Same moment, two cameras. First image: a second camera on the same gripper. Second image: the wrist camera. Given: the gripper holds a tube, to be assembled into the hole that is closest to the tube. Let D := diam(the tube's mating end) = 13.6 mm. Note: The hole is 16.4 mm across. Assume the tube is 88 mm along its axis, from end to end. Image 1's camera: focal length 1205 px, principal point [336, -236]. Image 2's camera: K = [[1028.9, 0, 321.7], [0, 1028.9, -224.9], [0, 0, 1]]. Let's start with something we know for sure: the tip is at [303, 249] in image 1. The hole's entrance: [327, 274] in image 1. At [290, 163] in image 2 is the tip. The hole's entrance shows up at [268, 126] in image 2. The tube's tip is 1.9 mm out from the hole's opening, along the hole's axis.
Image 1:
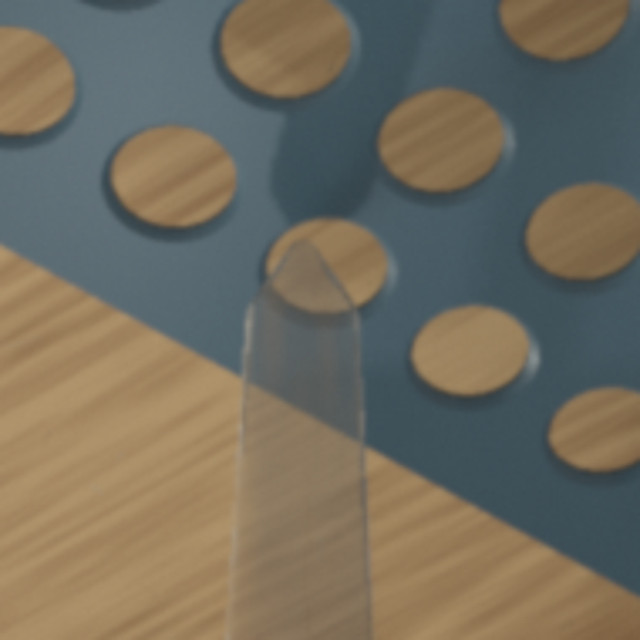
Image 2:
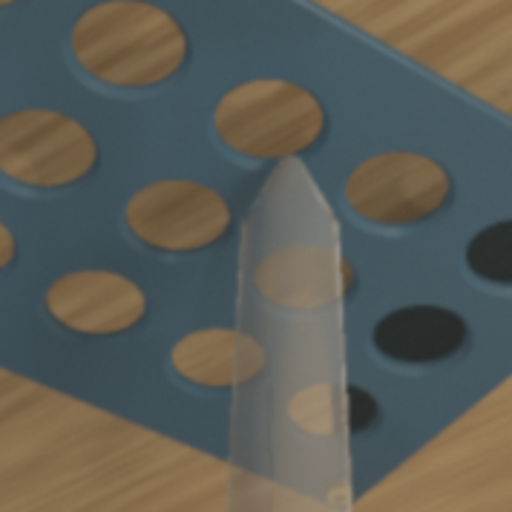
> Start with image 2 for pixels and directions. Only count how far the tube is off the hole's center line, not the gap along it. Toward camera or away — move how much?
6 mm toward the camera.
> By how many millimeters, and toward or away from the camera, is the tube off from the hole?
6 mm away from the camera.
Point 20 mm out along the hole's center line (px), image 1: [329, 396]
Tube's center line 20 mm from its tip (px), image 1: [302, 372]
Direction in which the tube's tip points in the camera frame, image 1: [-0.02, -0.33, 0.94]
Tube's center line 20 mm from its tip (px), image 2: [289, 278]
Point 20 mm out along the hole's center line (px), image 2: [265, 237]
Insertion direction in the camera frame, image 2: [-0.03, -0.43, 0.90]
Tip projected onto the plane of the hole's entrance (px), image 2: [290, 154]
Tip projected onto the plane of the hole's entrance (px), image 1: [303, 239]
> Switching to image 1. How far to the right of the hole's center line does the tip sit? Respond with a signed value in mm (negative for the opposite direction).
-3
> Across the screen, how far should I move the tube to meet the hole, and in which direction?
3 mm to the right
